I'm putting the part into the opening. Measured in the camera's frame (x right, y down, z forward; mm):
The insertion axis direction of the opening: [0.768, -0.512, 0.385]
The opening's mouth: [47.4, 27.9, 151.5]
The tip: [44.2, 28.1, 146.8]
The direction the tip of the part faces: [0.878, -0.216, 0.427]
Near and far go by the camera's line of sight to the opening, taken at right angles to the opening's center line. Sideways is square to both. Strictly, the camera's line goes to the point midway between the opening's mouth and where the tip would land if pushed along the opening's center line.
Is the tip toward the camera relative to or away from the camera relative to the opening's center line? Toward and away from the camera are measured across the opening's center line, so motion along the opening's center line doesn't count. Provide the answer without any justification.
Toward
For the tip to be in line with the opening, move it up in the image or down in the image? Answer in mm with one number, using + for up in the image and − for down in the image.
-0.3
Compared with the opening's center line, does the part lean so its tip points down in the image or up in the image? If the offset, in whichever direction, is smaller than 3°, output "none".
Down
